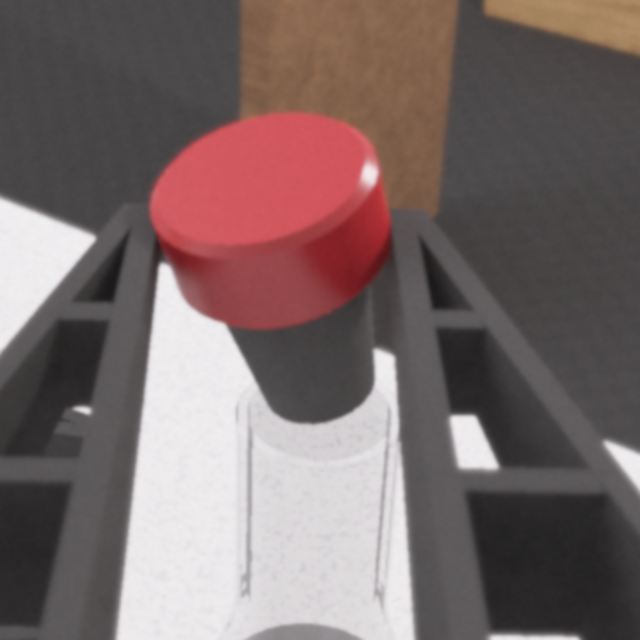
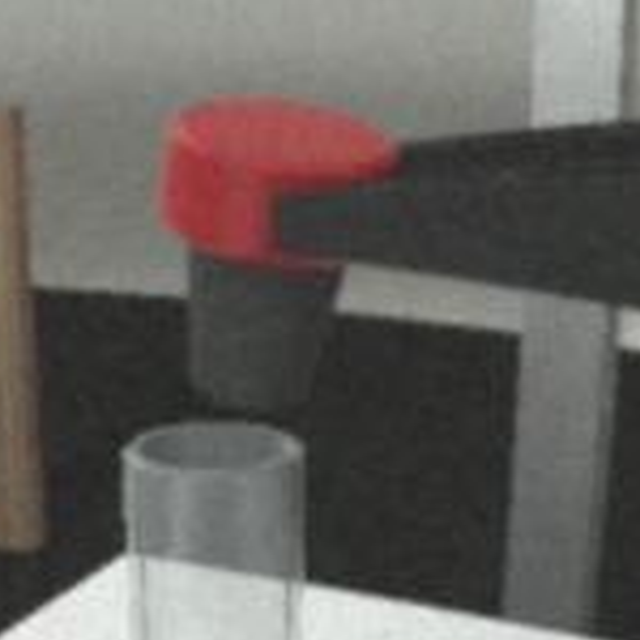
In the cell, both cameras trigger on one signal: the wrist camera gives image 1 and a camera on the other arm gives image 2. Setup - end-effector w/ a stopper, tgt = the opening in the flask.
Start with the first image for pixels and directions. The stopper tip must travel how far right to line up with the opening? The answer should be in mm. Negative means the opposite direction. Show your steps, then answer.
Tip at (319, 382), opening at (319, 412)
Gap along the axis ≈ 7.9 mm
Pushed straight in, it lands at (317, 434)
Its miss has a component of 1.1 px left
Scale that way ≈ 8.25 px/mm
Offset = 1.1 / 8.25 = 0.1 mm
Answer: +0.1
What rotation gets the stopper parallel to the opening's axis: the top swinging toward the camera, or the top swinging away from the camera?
away
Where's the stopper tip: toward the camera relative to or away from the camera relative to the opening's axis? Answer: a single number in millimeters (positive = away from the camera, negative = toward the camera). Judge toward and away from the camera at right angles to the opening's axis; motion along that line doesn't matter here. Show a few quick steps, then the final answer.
The first image: tip at (319, 382), opening at (319, 412)
The second image: tip at (249, 381), opening at (214, 447)
Let g be the gap along the axis, d the offset away from the first image's camera, and s the offset to the right in the first image
s ≈ -0.1 mm
In the first image it looks 3.4 mm out along the axis: 0.77 g + 0.64 d = 3.4
In the second image it looks 4.1 mm across the axis (right is positive): -1.0 d - 0.06 s = 4.1
Solving: g = 7.8 mm, d = -4.1 mm
Answer: -4.1
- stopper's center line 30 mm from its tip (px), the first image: (261, 179)
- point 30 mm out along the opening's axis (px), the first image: (329, 203)
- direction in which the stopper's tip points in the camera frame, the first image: [0.22, 0.75, 0.62]
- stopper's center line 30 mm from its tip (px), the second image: (284, 134)
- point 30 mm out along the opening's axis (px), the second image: (211, 190)
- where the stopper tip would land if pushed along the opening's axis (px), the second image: (249, 446)
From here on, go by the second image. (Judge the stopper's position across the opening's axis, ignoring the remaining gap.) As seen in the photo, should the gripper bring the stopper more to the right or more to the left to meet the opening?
It should bring it more to the left.
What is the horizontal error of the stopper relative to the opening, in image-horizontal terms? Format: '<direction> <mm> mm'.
right 4.1 mm
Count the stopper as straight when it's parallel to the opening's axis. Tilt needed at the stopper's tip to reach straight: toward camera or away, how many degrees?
Toward, 13°
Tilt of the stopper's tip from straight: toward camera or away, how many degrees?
Away, 13°
